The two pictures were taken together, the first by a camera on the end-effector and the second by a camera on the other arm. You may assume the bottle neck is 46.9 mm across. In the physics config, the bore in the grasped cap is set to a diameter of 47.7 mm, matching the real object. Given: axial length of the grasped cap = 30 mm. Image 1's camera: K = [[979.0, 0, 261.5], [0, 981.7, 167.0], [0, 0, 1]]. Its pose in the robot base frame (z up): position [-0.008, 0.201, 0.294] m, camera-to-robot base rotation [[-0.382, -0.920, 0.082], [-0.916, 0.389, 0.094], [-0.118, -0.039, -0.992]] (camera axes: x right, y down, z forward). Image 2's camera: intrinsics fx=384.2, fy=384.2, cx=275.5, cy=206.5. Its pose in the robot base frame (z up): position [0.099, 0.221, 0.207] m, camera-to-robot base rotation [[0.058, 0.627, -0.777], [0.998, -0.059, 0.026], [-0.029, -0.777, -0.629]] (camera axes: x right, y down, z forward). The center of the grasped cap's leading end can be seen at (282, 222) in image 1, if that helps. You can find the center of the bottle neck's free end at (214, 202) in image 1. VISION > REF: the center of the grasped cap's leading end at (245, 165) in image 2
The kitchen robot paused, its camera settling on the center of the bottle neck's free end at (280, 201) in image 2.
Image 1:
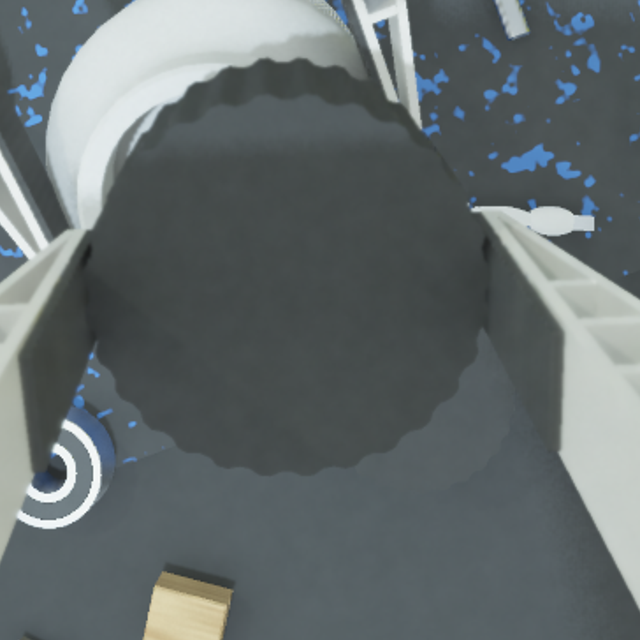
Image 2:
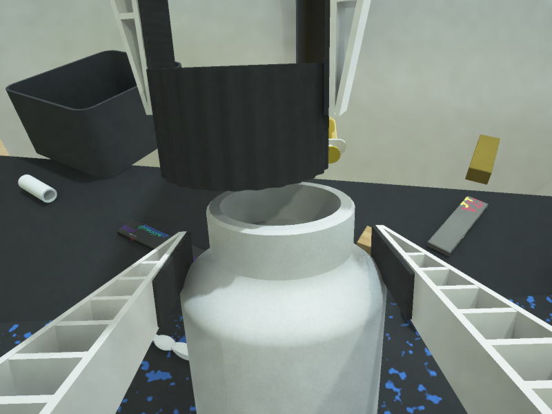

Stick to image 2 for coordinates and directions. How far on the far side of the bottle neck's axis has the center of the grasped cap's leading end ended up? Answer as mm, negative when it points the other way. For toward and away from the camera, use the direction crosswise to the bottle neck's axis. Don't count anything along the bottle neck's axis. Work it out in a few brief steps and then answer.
Image 2: leading end at (245, 165), bottle neck at (280, 201)
Image 1: leading end at (282, 222), bottle neck at (214, 202)
Let g be the gap along the axis, d the offset away from image 2's camera, and s the offset to the right in image 2
s ≈ -10.4 mm
In image 2 it looks 11.9 mm out along the axis: 0.94 g + 0.34 d + 0.02 s = 11.9
In image 1 it looks 1.3 mm out along the axis: 0.3 g + 0.8 d + 0.53 s = 1.3
Solving: g = 11.3 mm, d = 4.3 mm
=> 4.3

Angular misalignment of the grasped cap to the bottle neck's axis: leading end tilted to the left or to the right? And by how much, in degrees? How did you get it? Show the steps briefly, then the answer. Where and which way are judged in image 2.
Leading end at (245, 165)
20 mm back along its center line: (241, 100)
If it were straight, that would be at (241, 100)
The difference has a component of 0.0 px to the right
At about 3.34 px/mm, that's 0.0 / 3.34 = 0.0 mm
Its rear end leans asin(0.0 / 20) = 0° that way
=> 0°

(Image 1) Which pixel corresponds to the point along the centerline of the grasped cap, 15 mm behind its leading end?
(284, 255)

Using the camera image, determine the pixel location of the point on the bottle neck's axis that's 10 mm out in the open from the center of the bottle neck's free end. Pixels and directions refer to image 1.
(211, 221)

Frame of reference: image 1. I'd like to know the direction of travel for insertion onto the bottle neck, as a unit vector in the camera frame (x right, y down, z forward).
[0.00, -0.26, 0.97]

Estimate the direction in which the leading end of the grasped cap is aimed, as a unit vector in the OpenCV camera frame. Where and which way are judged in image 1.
[0.00, -0.26, 0.97]

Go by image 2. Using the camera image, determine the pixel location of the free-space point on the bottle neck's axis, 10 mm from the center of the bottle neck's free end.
(279, 171)

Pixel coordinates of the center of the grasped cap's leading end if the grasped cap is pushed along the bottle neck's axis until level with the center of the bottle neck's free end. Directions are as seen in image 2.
(247, 198)

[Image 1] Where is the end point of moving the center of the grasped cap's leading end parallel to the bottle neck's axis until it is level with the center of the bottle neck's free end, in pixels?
(281, 201)
